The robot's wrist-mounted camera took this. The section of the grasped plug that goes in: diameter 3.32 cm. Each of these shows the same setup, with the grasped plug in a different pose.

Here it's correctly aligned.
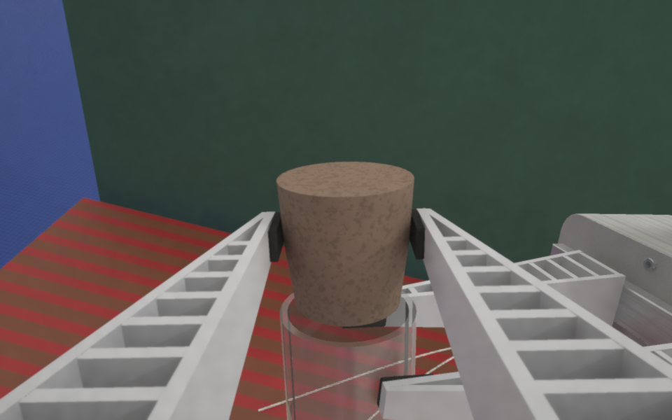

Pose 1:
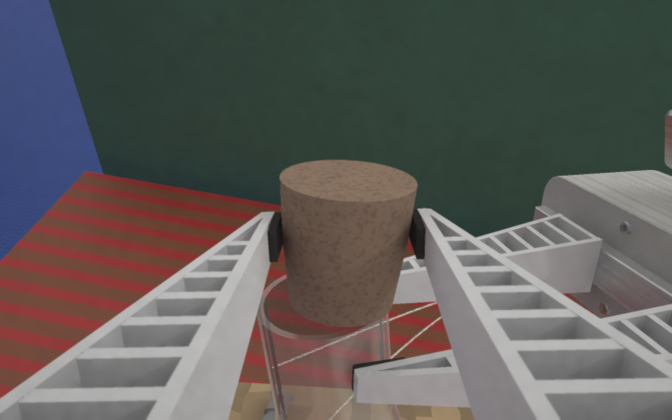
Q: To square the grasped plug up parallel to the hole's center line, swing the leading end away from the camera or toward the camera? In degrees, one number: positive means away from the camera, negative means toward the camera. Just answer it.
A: 3

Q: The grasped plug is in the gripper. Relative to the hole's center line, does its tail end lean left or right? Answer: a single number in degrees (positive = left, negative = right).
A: -9

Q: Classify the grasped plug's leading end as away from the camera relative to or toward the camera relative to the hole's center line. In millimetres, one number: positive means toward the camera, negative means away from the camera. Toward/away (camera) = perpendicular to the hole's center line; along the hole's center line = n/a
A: 5.1
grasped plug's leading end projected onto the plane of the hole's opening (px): [341, 305]

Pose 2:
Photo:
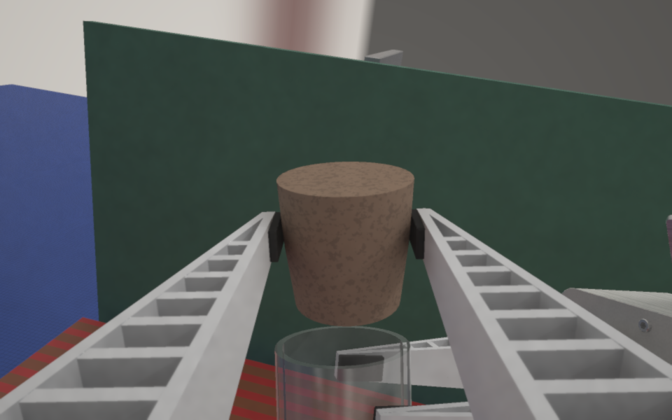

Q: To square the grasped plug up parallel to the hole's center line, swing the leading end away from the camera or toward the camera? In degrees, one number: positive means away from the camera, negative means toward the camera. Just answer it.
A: -16

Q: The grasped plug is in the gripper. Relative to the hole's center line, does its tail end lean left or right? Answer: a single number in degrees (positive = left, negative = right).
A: 0

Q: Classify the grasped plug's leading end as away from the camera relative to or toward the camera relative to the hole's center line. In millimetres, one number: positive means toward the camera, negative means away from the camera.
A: 1.5
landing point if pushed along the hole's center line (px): [348, 346]

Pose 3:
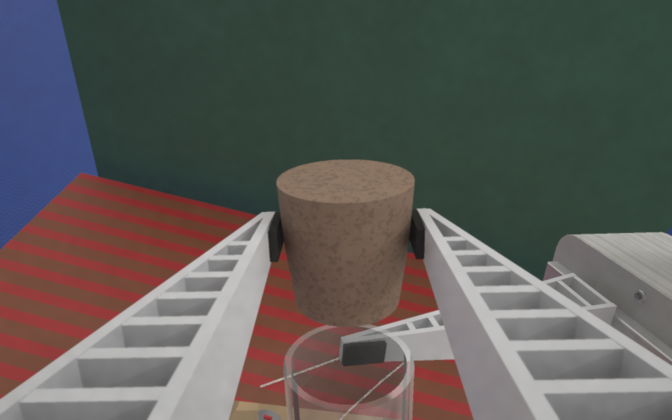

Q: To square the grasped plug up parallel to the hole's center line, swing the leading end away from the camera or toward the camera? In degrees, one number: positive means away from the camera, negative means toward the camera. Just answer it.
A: 2

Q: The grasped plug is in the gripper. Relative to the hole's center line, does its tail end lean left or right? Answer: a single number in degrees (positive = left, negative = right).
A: 0

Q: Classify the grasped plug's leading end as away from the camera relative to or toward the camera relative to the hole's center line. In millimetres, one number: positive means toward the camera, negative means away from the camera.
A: -2.4
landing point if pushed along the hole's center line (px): [348, 355]

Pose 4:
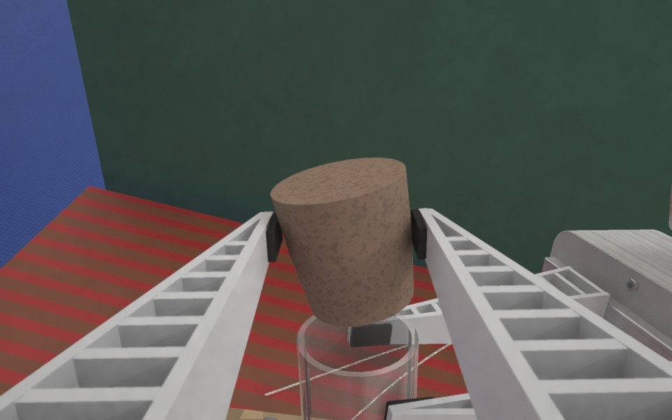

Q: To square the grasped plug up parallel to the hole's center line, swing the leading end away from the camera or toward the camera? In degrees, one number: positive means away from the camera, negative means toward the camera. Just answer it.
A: 1

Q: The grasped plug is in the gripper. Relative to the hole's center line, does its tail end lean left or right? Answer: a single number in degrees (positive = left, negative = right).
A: 10

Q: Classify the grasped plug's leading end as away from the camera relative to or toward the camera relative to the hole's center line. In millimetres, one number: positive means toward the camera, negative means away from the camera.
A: 10.7
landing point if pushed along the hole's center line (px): [362, 357]

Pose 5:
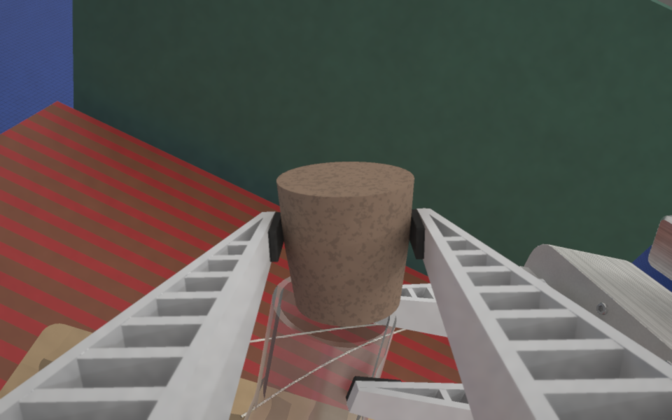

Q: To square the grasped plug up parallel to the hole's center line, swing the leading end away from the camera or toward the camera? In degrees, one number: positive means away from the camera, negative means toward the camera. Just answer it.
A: 4

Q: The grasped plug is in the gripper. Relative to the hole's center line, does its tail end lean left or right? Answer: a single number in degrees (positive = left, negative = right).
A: 13

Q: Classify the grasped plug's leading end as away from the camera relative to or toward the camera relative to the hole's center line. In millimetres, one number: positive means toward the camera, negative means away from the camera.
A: 9.0
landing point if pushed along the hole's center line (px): [341, 325]

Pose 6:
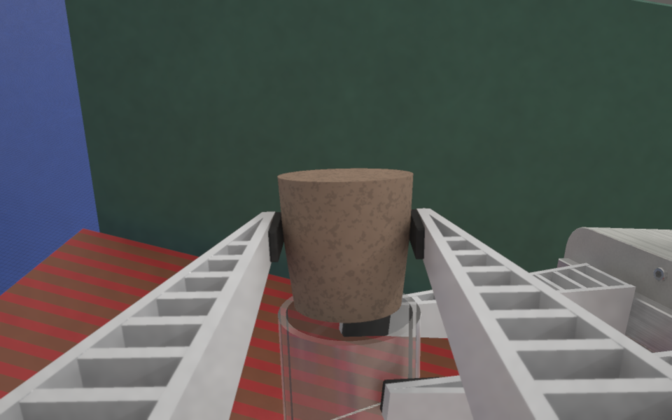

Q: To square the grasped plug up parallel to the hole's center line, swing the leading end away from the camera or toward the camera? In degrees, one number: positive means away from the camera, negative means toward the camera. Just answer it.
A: 4

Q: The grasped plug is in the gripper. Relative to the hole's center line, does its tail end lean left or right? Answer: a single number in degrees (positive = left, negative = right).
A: 0

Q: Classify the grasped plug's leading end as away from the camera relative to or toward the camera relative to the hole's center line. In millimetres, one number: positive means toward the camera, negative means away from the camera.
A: -2.0
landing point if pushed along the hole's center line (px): [347, 306]

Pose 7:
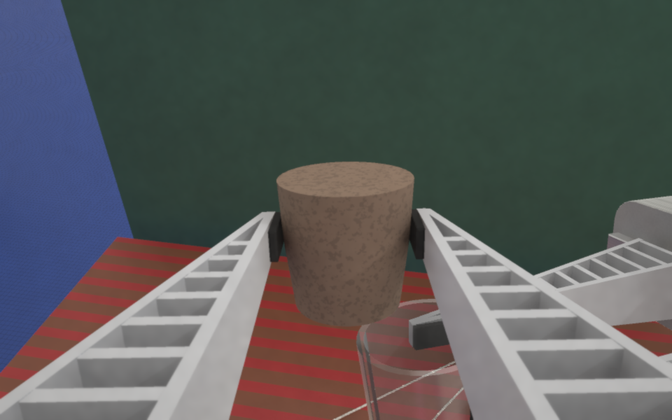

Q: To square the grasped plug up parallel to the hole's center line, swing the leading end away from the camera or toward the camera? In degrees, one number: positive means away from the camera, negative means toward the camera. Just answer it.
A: 0

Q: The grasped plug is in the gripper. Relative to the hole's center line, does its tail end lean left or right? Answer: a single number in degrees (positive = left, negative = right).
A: -8

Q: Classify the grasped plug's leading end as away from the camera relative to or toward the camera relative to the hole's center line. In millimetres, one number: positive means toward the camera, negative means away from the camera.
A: -3.1
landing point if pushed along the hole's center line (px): [354, 335]
